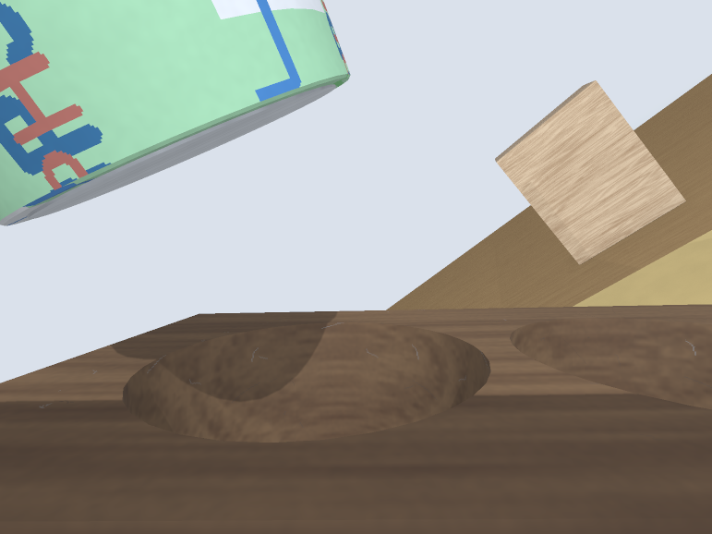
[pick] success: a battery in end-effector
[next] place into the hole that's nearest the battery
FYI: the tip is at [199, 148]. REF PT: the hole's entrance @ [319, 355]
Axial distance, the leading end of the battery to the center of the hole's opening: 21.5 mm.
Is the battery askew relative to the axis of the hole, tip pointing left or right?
right
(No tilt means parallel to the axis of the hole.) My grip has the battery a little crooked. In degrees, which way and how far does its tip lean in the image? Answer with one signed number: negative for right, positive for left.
-26°
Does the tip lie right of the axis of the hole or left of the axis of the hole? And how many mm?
left, 11.0 mm
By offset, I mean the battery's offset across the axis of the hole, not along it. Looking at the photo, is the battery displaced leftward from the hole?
Yes
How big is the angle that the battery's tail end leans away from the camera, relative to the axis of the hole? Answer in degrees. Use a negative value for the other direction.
-16
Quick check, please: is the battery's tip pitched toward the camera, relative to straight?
No
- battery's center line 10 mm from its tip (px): [133, 36]
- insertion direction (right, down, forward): [0.02, 1.00, 0.07]
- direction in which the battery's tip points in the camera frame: [0.37, 0.83, 0.43]
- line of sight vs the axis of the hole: 74°
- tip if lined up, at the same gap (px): [312, 149]
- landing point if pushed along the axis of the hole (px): [211, 360]
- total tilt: 30°
